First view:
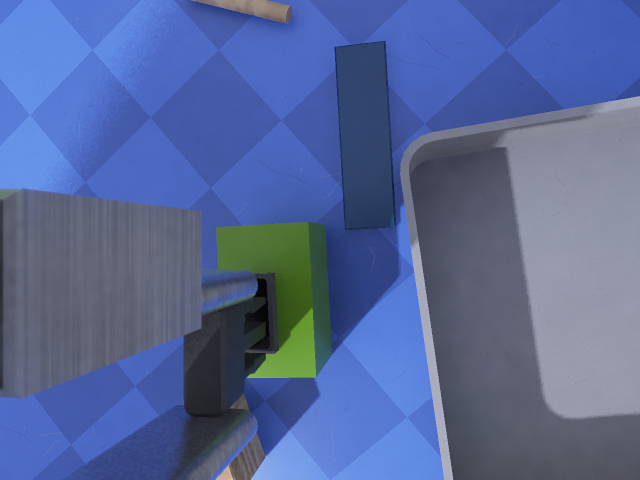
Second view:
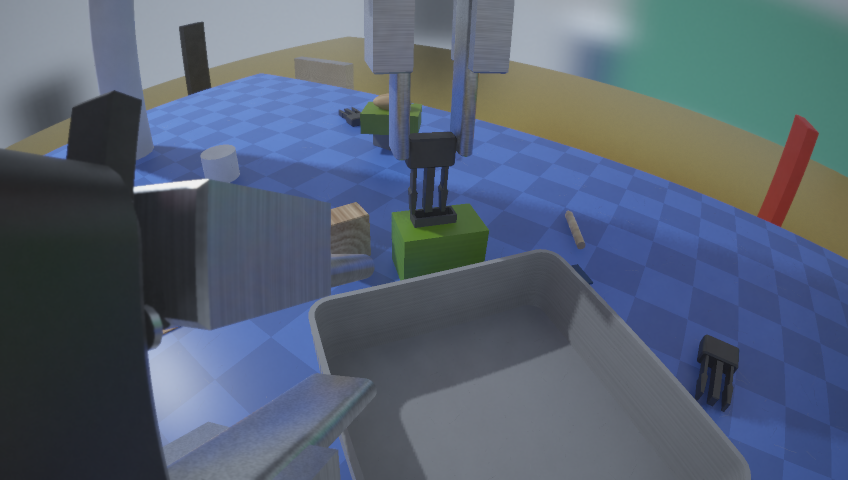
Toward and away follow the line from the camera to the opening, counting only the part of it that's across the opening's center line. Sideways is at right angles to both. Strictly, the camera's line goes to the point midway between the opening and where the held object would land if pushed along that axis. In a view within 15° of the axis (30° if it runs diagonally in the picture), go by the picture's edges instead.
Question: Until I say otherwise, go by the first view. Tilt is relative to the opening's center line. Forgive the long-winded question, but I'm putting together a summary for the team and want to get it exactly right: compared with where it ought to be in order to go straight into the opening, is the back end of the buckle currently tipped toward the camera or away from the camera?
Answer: Toward

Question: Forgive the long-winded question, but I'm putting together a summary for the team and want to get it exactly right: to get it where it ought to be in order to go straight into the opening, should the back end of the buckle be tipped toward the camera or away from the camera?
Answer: Away

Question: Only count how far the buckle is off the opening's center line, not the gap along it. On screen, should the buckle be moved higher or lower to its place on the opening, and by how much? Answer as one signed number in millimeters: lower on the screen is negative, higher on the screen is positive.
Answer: +3.6 mm

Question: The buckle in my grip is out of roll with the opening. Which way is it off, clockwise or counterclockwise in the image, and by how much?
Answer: Clockwise, by 2.6°.
